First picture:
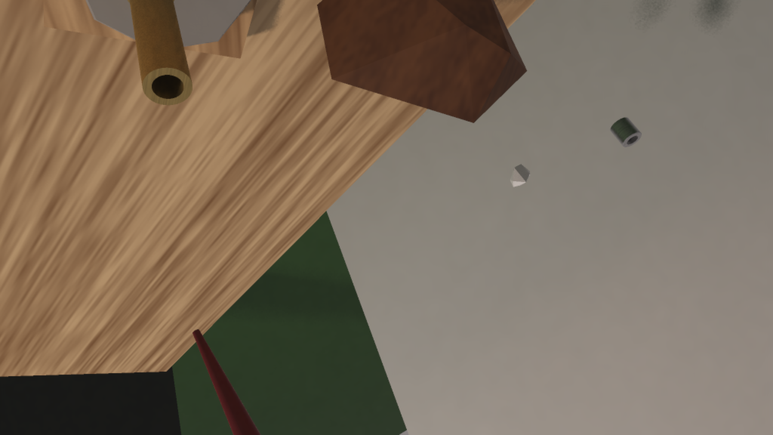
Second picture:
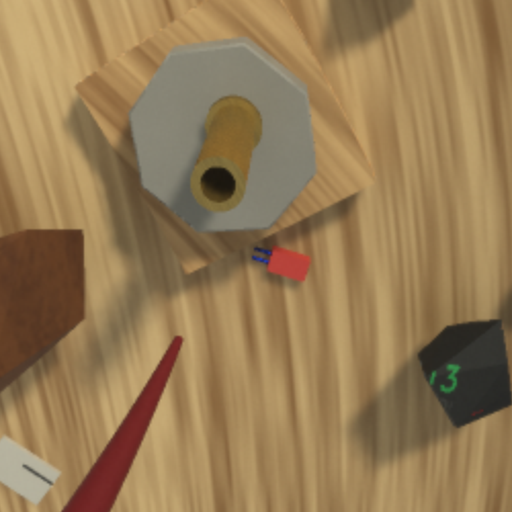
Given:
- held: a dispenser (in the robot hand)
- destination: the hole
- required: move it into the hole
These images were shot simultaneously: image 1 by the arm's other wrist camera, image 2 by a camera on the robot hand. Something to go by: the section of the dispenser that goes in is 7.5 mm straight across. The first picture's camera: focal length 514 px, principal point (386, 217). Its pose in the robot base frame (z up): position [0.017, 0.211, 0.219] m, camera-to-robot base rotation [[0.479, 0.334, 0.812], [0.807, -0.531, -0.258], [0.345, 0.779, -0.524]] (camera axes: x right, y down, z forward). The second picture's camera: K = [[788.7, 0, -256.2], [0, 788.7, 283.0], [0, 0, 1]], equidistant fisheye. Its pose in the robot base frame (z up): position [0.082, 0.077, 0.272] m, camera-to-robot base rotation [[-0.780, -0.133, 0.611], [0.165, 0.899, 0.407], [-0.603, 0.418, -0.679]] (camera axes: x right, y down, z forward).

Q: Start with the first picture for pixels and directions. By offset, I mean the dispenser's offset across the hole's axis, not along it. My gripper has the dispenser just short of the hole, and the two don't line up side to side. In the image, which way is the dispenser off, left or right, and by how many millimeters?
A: Left, 3.6 mm

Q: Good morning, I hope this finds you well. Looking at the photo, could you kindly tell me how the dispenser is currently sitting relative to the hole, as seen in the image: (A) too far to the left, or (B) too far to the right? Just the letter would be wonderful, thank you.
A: A

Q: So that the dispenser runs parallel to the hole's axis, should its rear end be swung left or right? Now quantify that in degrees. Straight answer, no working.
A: 13.6° left

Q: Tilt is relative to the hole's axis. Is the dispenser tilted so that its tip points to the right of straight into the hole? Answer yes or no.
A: no
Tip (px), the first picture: (195, 331)
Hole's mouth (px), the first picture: (168, 87)
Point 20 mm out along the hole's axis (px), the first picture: (176, 133)
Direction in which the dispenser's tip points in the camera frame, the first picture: [-0.56, -0.69, 0.45]
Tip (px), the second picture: (178, 339)
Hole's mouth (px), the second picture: (217, 184)
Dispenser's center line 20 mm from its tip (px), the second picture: (131, 432)
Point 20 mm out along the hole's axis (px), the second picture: (209, 213)
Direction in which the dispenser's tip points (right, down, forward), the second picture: [0.65, -0.57, 0.50]
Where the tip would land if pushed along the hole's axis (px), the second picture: (227, 174)
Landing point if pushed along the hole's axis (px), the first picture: (154, 88)

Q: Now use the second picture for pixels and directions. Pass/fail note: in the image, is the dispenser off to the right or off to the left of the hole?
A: Off to the right

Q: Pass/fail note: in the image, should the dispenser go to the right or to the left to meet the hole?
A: To the left

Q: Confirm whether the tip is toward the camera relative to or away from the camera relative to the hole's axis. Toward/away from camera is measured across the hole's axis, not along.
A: Toward
